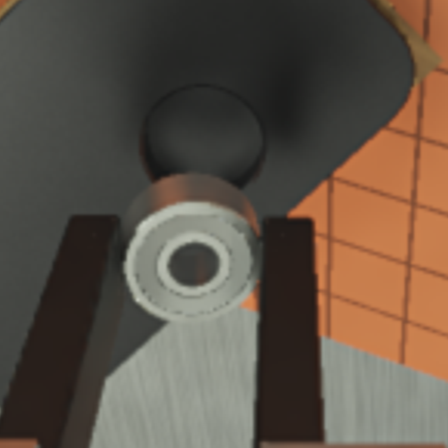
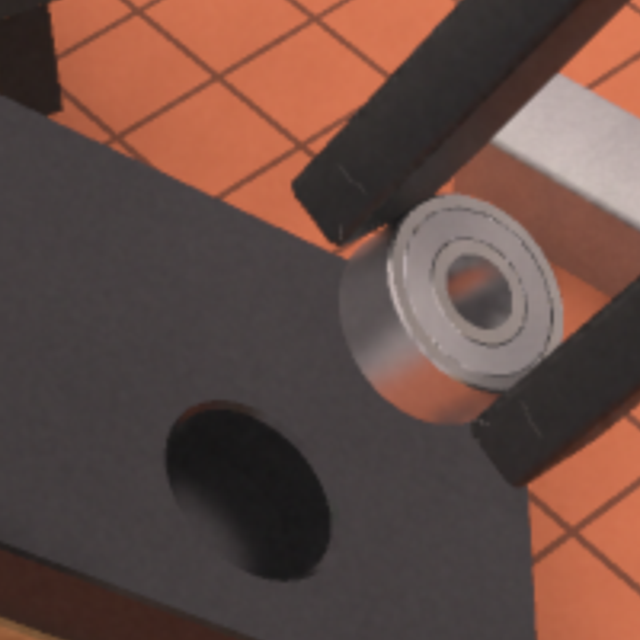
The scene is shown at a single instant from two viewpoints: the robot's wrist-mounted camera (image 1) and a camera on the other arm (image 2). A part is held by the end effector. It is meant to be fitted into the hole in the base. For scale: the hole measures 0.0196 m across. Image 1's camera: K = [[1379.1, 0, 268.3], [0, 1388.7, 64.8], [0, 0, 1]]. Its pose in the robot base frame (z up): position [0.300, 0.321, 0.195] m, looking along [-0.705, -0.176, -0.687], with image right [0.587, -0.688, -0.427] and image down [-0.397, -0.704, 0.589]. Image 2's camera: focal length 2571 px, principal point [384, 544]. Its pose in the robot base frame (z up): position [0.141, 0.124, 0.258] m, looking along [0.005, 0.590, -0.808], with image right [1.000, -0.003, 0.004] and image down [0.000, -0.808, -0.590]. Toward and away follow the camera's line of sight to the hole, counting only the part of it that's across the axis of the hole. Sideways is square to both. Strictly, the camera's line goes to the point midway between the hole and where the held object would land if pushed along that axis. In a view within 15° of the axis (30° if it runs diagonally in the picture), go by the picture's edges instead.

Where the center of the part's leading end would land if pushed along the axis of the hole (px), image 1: [202, 162]
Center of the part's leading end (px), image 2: [427, 326]
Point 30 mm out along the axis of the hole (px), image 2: [433, 327]
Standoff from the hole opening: 31.6 mm
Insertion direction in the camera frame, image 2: [-0.58, 0.48, 0.65]
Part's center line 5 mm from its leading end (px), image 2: [458, 305]
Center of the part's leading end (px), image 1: [189, 233]
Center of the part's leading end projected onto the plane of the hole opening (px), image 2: [238, 498]
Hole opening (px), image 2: [254, 489]
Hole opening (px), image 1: [202, 146]

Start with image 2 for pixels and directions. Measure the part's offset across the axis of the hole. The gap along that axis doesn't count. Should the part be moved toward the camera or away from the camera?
away from the camera

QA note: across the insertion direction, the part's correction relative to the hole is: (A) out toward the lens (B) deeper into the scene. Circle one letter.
B

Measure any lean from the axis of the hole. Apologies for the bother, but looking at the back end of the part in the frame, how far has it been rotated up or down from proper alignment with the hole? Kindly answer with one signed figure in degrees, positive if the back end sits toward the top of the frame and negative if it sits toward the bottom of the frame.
-6°

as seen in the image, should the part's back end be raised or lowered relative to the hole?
it should be raised.
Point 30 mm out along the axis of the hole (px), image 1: [190, 211]
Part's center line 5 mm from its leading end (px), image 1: [192, 252]
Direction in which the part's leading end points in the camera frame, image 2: [-0.55, 0.31, 0.78]

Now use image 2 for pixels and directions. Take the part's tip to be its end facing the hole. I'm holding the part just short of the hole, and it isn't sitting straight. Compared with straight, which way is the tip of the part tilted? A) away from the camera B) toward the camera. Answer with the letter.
A

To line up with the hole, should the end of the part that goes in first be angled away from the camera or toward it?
toward
